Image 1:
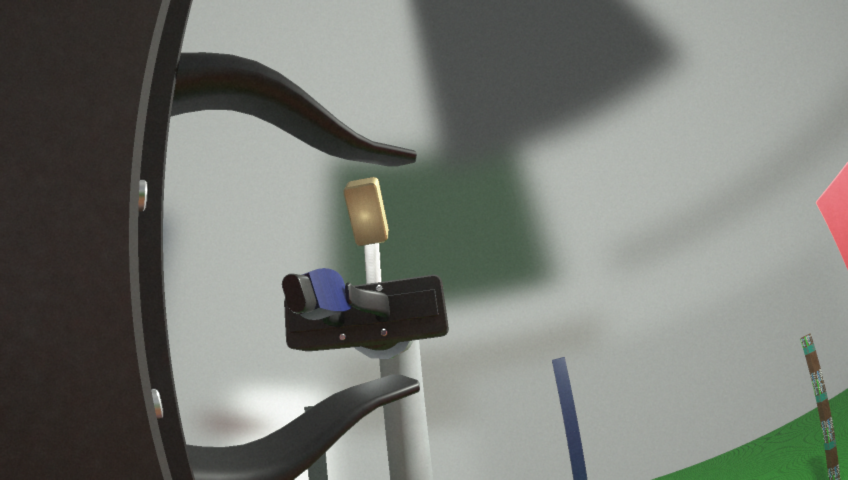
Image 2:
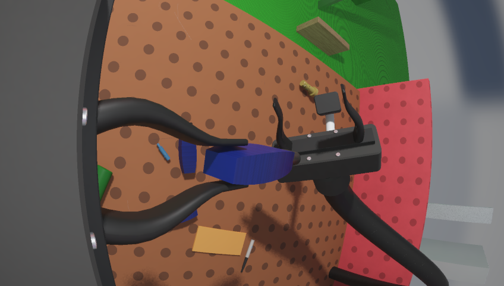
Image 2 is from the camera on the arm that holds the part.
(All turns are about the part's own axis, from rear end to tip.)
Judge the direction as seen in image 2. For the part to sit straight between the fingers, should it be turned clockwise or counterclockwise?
Counterclockwise

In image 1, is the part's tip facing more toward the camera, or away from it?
Toward

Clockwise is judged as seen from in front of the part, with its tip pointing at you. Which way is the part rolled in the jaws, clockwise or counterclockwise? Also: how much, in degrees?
Counterclockwise, 12°

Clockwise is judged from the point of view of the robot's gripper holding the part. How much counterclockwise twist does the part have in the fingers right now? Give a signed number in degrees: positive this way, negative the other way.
-12
